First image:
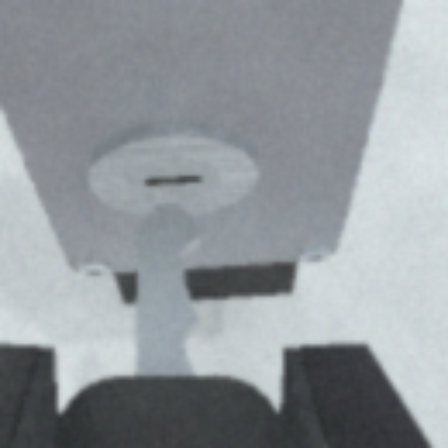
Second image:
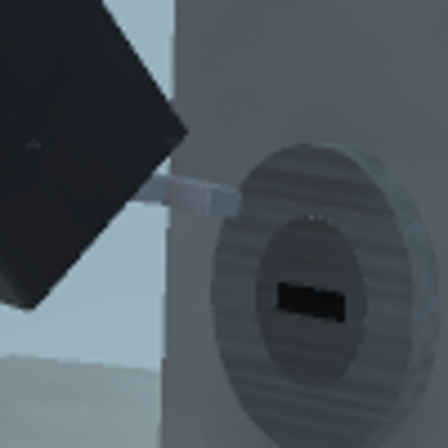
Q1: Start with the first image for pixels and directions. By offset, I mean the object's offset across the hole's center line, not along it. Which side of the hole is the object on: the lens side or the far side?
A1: the lens side
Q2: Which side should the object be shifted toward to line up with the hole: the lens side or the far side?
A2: the far side
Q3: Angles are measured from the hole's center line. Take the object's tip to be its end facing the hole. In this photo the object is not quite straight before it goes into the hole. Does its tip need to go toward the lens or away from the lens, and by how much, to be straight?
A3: Toward the lens, 9°
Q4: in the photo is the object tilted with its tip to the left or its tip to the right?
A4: right
